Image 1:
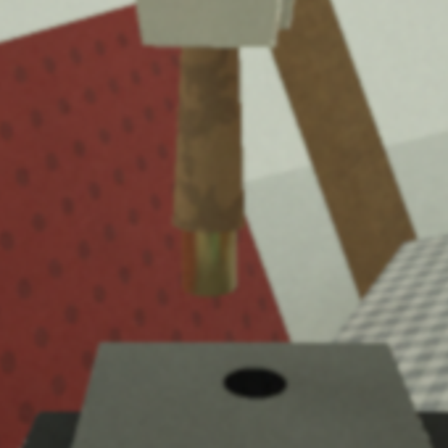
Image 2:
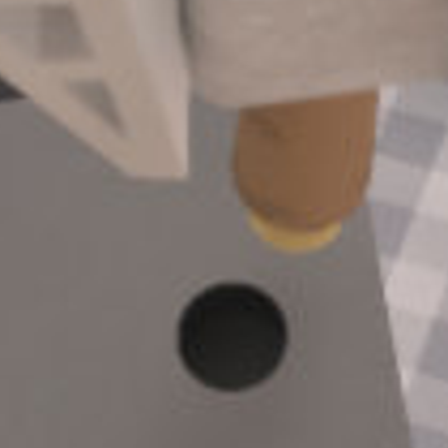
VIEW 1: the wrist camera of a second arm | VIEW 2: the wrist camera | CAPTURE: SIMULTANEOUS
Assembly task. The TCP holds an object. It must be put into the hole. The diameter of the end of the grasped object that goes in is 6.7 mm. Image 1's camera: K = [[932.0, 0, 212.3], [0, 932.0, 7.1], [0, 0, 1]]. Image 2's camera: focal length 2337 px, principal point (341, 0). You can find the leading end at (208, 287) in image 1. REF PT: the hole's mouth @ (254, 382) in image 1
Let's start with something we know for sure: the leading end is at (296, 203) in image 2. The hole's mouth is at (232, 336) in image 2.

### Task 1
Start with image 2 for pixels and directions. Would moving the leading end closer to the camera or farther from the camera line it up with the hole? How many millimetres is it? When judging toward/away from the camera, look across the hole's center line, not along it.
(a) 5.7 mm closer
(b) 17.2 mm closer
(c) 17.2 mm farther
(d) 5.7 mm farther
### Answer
a

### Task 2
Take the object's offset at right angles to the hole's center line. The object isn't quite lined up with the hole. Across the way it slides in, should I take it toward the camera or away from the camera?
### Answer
toward

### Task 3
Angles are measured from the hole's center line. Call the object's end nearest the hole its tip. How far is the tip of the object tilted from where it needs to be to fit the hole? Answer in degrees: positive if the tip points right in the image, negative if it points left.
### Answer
-4°

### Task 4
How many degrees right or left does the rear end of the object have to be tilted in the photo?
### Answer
4° left.
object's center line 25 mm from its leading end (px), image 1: (210, 85)
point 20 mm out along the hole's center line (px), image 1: (255, 217)
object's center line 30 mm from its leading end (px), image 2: (319, 30)
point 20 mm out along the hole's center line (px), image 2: (215, 250)
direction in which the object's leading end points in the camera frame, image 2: [-0.06, 0.39, 0.92]
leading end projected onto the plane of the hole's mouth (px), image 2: (299, 245)
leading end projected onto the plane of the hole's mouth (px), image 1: (208, 360)

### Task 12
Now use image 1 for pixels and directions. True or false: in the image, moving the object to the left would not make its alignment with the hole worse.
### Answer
False

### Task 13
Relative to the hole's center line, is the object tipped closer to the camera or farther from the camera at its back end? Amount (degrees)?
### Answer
farther, 4°
